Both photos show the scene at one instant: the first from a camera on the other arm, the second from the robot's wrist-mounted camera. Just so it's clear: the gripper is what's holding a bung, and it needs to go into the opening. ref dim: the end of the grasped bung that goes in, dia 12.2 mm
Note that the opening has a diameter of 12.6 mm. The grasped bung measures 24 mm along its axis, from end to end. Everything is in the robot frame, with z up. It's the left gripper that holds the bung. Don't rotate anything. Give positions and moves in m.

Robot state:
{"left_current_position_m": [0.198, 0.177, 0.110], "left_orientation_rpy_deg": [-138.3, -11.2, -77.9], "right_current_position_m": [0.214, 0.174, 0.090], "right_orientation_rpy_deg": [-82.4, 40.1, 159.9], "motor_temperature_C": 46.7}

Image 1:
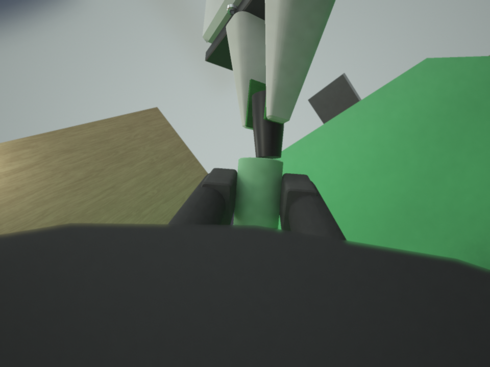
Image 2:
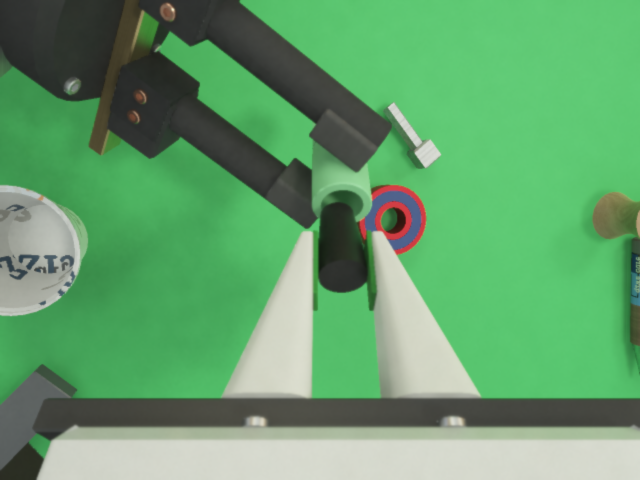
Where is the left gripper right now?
[0.198, 0.177, 0.110]
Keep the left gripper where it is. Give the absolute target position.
[0.198, 0.177, 0.110]
